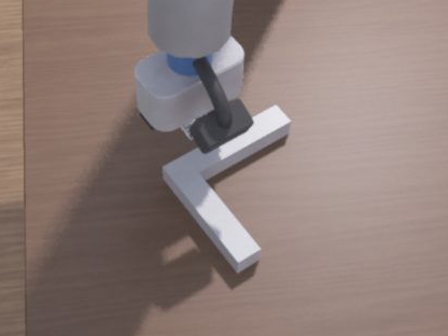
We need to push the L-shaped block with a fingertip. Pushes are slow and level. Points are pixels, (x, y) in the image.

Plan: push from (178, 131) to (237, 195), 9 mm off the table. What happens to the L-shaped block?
It slides along with almost no turn.
